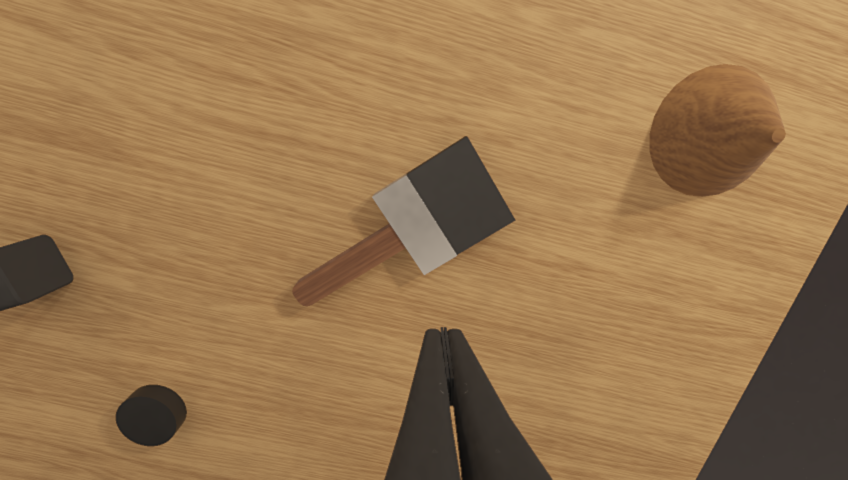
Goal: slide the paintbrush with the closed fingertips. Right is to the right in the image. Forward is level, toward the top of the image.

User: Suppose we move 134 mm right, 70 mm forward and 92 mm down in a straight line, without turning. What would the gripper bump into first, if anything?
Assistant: Nothing
